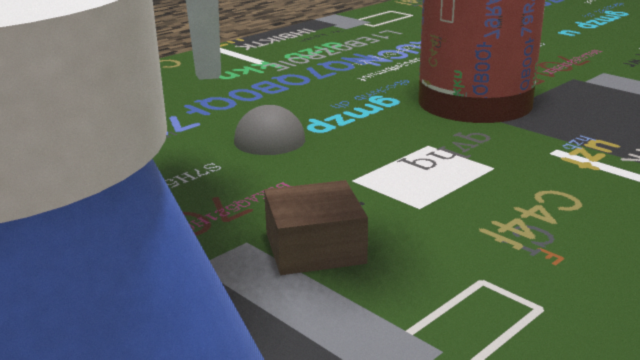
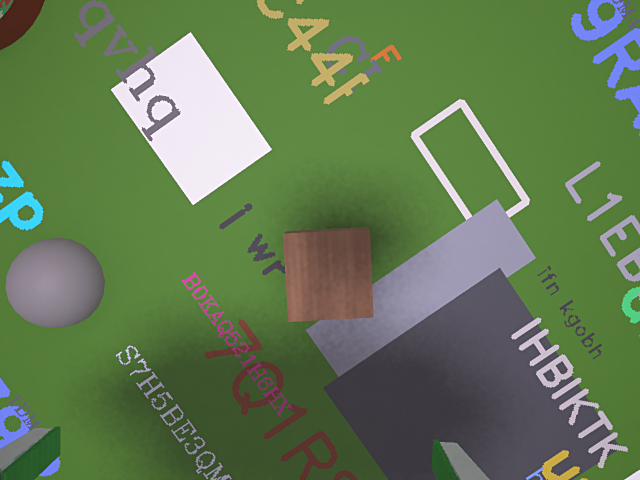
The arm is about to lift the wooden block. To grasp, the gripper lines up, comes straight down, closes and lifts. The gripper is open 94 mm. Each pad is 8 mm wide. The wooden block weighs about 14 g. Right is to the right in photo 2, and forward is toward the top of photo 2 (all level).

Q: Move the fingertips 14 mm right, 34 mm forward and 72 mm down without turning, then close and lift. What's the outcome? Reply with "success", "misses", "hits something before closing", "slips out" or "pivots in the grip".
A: success

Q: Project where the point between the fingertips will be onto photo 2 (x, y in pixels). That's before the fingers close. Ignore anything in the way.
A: (308, 273)

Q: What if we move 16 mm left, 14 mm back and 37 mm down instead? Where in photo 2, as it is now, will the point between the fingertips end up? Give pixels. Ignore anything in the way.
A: (217, 429)

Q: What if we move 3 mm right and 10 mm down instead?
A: (262, 427)
